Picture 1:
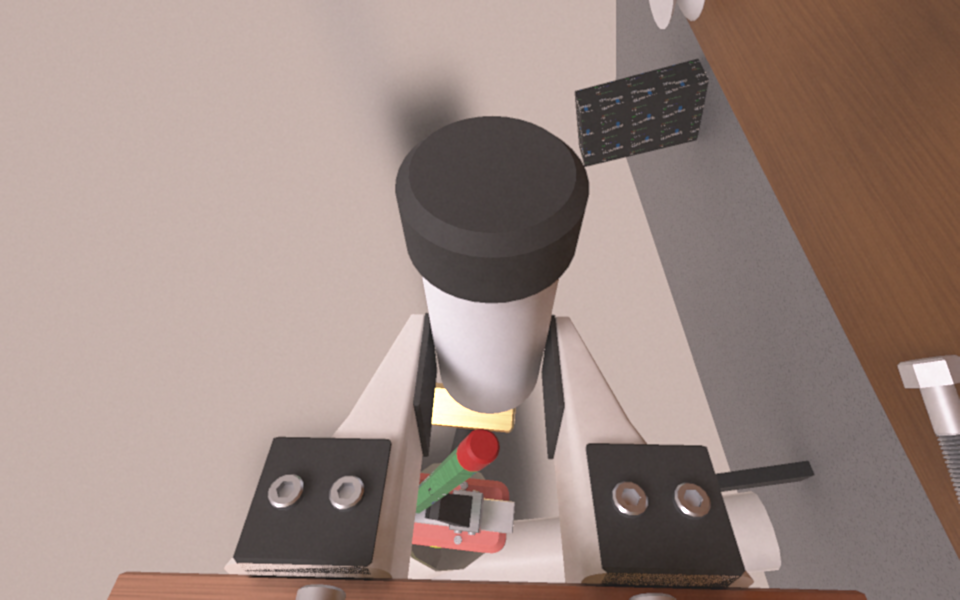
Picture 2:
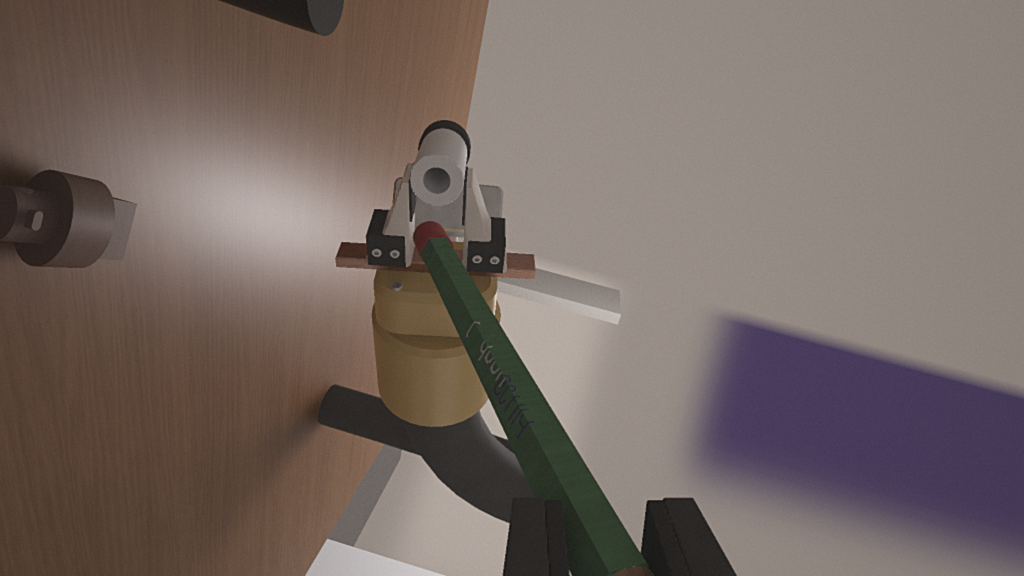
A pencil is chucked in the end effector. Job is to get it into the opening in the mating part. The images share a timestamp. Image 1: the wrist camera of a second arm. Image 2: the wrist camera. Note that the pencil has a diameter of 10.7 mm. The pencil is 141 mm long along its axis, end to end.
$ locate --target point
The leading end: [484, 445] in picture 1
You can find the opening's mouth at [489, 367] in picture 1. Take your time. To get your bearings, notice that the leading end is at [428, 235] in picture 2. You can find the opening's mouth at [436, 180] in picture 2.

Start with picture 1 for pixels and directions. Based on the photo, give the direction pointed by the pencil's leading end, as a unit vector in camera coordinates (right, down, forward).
[0.27, -0.48, -0.84]
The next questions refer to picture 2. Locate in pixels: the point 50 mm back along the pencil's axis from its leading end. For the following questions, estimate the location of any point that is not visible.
[467, 307]
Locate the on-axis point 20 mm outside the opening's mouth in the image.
[432, 197]
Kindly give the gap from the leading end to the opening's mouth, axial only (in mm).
49.7 mm
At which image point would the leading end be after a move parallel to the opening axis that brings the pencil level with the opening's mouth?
[439, 186]
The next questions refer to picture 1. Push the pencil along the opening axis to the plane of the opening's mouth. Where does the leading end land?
[483, 376]
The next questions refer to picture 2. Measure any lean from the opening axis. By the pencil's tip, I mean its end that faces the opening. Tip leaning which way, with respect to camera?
Away from the camera.
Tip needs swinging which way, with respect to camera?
Toward the camera.
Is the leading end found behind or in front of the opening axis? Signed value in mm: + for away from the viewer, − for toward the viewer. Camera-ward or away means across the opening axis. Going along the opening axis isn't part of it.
1.9
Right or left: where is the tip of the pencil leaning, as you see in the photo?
left
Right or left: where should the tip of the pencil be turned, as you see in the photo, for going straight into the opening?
right
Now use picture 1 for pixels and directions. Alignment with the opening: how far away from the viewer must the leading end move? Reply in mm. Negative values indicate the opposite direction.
2.2
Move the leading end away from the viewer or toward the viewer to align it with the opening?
away
